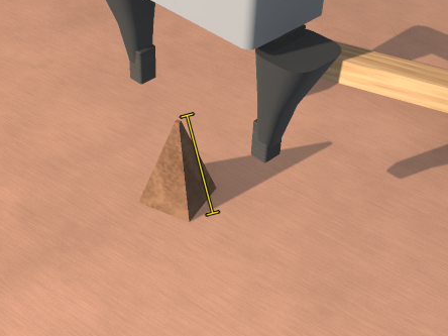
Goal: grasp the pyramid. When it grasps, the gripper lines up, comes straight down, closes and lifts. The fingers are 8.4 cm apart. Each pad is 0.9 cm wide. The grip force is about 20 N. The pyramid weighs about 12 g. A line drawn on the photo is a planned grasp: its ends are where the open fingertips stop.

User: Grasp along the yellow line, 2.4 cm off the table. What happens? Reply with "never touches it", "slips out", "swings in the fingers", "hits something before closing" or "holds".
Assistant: slips out
